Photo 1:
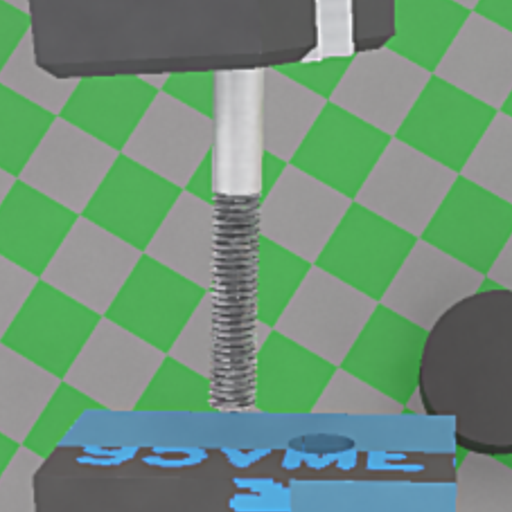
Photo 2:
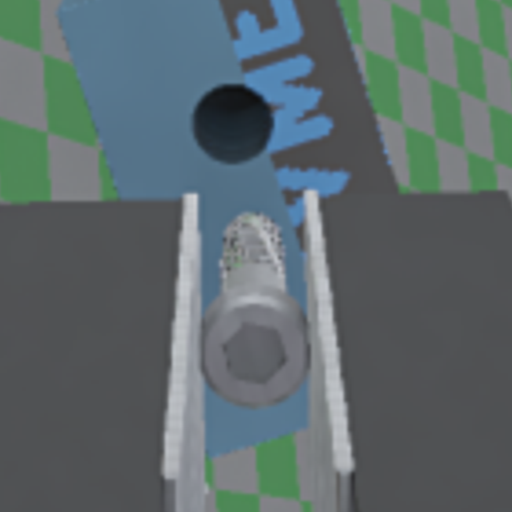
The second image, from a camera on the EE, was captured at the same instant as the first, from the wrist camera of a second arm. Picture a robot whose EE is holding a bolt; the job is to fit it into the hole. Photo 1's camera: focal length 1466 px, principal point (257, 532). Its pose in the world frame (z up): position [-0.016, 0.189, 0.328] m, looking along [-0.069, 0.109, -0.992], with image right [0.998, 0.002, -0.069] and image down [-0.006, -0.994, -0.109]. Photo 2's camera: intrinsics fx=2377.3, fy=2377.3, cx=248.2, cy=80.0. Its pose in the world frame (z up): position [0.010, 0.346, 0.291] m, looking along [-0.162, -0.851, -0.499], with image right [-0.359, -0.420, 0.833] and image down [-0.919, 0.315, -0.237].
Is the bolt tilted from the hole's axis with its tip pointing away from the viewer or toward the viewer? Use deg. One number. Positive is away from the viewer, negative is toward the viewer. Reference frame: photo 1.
1
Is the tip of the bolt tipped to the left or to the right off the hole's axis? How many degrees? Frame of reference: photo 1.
Left, 3°
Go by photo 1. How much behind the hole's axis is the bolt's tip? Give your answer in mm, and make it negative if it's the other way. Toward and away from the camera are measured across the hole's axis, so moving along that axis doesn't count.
2
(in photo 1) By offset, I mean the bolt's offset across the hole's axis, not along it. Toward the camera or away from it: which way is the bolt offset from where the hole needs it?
Away
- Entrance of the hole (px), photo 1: (321, 443)
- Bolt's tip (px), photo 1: (232, 405)
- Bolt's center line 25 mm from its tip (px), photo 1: (238, 93)
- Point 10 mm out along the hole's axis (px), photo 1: (321, 325)
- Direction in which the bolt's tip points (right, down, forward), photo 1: [-0.03, 0.93, 0.38]
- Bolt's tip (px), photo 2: (252, 240)
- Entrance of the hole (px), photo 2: (232, 123)
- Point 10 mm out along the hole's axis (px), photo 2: (232, 152)
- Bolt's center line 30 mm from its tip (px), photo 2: (254, 339)
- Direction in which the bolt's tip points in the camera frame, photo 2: [0.00, -0.11, 0.99]
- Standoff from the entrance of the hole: 3 mm
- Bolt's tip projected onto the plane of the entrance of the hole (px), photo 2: (252, 231)
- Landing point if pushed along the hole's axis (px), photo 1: (233, 438)
